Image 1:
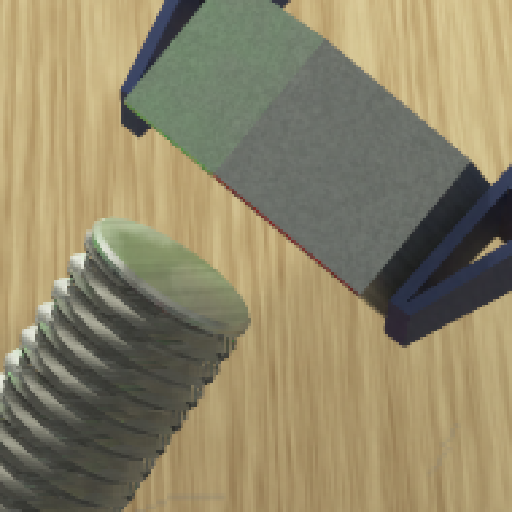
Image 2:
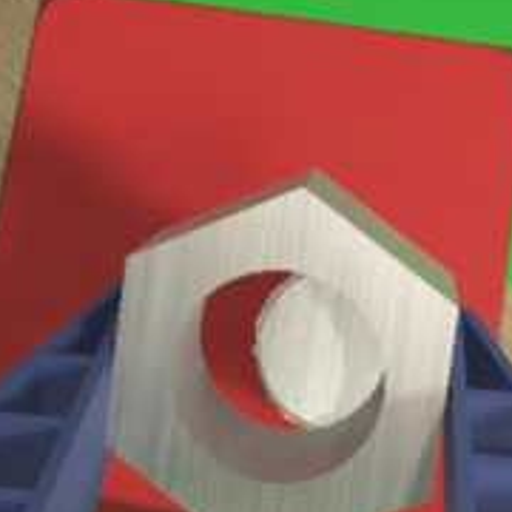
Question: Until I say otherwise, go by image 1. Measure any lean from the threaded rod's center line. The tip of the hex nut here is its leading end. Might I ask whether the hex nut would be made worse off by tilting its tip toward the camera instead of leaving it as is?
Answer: Yes
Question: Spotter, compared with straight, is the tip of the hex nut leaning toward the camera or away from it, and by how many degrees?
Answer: Toward the camera, 15°
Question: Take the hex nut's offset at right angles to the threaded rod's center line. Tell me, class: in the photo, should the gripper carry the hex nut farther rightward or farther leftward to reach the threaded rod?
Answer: It should carry it farther leftward.
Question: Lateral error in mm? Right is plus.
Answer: 5 mm
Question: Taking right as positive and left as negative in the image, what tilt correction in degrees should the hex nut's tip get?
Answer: 6°
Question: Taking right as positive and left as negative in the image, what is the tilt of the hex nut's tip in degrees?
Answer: -6°
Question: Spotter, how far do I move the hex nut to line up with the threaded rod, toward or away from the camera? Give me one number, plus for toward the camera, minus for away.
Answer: -2 mm
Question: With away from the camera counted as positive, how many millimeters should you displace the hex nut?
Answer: 2 mm
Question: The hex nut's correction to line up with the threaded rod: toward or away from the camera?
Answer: Away
